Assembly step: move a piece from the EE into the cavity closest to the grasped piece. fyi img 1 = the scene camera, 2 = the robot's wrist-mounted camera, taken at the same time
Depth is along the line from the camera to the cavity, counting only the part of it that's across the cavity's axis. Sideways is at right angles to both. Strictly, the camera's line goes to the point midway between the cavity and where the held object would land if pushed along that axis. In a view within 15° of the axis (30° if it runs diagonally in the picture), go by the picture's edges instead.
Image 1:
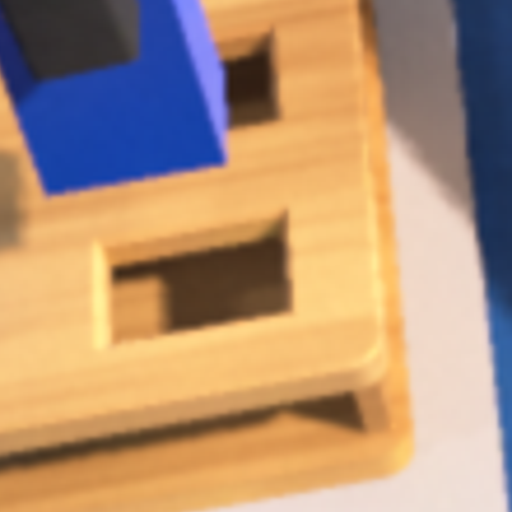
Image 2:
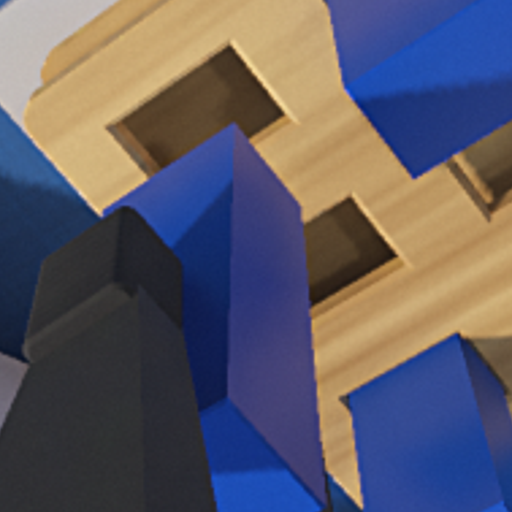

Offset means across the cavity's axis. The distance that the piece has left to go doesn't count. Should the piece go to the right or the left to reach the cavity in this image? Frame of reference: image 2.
The left

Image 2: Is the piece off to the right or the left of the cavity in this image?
The right
